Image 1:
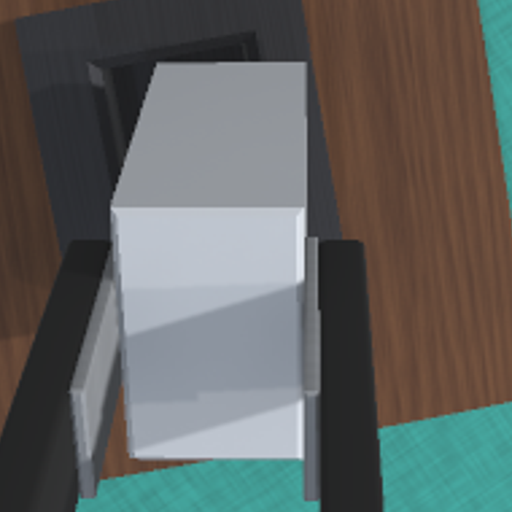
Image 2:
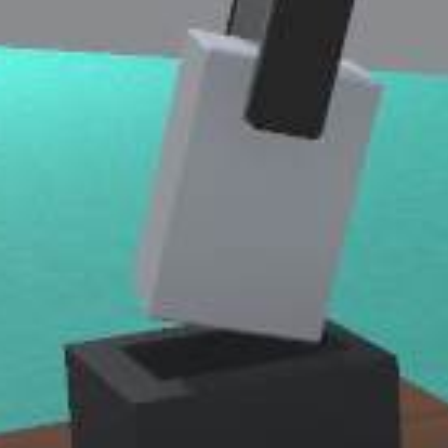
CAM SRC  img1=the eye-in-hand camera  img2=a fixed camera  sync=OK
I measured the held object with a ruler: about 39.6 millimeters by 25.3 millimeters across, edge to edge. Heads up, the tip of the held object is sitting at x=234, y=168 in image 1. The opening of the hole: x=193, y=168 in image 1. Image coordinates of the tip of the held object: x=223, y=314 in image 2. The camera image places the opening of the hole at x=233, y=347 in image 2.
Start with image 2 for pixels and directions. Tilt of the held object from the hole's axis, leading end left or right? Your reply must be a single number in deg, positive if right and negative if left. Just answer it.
-16
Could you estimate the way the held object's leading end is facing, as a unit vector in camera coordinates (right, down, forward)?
[-0.24, 0.95, 0.20]
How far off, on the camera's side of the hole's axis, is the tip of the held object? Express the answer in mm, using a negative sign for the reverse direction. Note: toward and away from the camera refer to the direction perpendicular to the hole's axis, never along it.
-6.8
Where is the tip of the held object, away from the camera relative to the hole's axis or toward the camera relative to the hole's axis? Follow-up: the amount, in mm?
Away, 6.8 mm
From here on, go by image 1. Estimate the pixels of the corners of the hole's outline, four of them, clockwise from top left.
x=100, y=70, x=245, y=43, x=285, y=264, x=143, y=290
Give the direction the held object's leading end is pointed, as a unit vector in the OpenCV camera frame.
[0.00, -0.44, 0.90]
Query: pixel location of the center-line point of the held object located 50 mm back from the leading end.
x=216, y=303
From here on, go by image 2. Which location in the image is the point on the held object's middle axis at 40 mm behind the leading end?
x=262, y=146
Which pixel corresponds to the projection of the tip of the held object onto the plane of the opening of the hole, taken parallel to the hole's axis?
x=224, y=339
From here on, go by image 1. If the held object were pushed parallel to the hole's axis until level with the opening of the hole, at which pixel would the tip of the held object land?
x=233, y=163
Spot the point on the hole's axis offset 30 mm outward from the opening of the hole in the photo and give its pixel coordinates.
x=193, y=192
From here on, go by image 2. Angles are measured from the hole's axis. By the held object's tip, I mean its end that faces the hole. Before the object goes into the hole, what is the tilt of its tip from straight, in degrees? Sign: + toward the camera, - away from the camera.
-2°
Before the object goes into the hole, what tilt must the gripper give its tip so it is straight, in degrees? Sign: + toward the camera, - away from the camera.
+2°
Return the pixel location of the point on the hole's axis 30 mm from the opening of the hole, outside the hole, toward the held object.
x=226, y=217
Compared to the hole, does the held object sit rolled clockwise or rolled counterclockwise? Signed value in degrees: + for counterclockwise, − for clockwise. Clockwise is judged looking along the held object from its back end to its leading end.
-9
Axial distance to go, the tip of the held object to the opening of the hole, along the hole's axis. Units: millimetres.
6.1 mm
